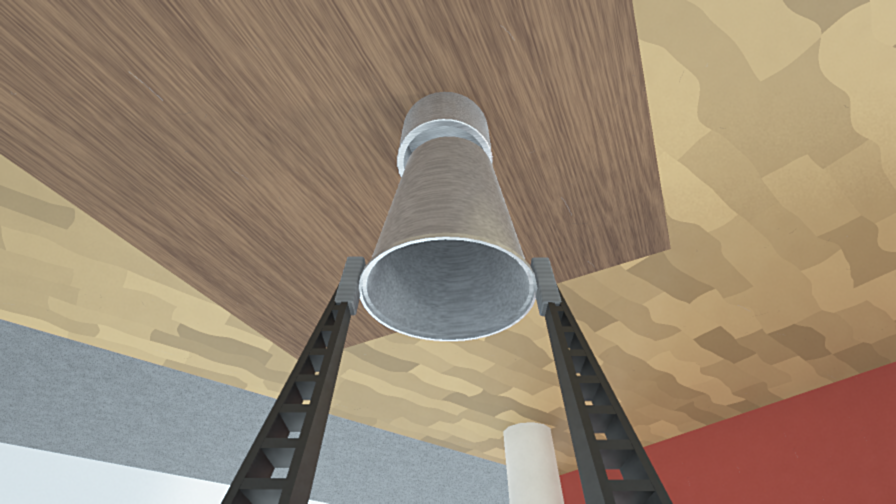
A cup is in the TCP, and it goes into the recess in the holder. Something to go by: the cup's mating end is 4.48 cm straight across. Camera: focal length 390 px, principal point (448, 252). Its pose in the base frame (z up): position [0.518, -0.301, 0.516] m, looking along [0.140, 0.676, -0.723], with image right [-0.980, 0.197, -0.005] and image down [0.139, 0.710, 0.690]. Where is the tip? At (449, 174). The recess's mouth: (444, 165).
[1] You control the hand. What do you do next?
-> Tilt the cup's back end 5° nearer to the camera, pivoting on its tip. Shift the cup 2.4 mm to the left and 7.0 mm further from the camera. Then push it straight in.

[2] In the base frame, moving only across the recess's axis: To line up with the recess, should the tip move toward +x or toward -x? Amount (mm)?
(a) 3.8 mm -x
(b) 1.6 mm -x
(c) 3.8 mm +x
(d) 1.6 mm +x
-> c

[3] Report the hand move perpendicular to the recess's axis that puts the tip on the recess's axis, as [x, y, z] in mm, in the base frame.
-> [3.8, 6.4, 0.0]

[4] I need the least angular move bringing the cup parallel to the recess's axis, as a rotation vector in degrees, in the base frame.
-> [5, -1, 0]
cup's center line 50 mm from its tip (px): (448, 246)
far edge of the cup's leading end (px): (448, 207)
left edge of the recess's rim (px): (403, 164)
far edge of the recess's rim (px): (444, 198)
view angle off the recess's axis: 31°
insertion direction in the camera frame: [0.01, -0.69, 0.72]
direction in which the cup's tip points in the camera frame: [0.01, -0.75, 0.66]
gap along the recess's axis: 21.0 mm
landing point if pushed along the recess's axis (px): (449, 154)
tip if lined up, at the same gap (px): (444, 186)
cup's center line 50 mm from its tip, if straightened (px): (448, 239)
